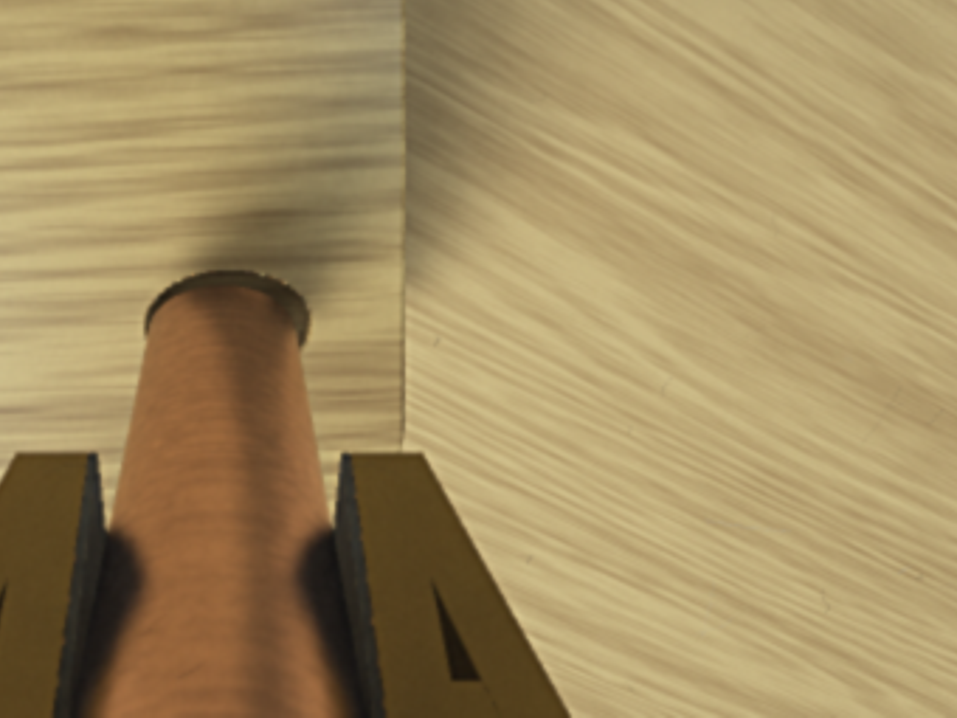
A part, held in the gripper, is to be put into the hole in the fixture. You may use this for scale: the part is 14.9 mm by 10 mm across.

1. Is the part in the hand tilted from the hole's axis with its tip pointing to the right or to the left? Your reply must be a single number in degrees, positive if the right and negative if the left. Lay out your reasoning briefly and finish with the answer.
Tip at (222, 329)
30 mm back along its center line: (220, 501)
If it were straight, that would be at (219, 551)
The difference has a component of 1.0 px to the right
At about 14.22 px/mm, that's 1.0 / 14.22 = 0.1 mm
Its tail end leans asin(0.1 / 30) = 0° that way
Answer: 0

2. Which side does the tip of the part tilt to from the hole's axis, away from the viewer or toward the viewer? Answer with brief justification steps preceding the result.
Tip at (222, 329)
30 mm back along its center line: (220, 501)
If it were straight, that would be at (219, 551)
The difference has a component of 47.2 px toward the viewer
At about 12.22 px/mm, that's 47.2 / 12.22 = 3.9 mm
Its tail end leans asin(3.9 / 30) = 7° that way, so its tip points away from the viewer
Answer: Away

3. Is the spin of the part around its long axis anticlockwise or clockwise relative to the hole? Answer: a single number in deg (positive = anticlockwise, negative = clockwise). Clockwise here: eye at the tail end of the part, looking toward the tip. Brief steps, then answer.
Across its tip, its midline runs from (160, 329) to (284, 329)
Matched to the hole, that would run from (160, 332) to (284, 327)
So it's rolled about 3° clockwise
Answer: -3
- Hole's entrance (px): (228, 325)
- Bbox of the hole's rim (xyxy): [146, 271, 310, 378]
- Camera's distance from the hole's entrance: 10.1 cm

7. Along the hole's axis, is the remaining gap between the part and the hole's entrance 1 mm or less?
Yes
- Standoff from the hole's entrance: 0.7 mm
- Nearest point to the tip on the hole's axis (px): (228, 329)
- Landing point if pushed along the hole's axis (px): (222, 326)
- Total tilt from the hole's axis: 7 degrees
